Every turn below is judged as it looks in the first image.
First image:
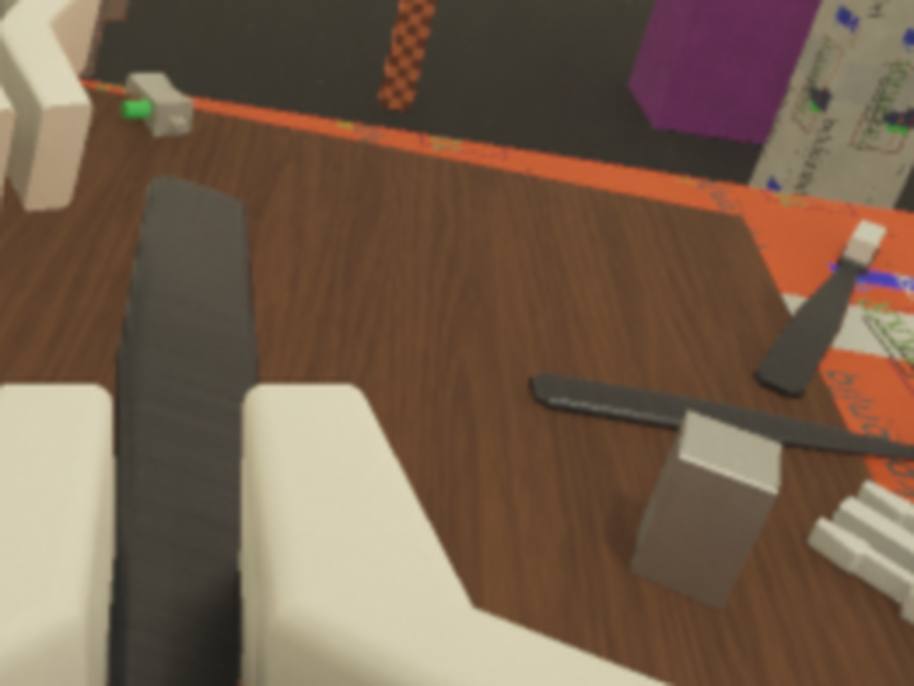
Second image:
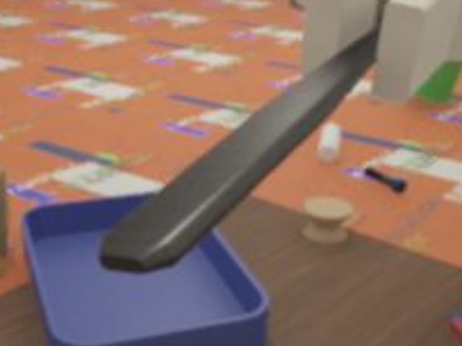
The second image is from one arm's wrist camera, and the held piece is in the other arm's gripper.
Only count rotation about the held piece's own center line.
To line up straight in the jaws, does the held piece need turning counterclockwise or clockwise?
Counterclockwise
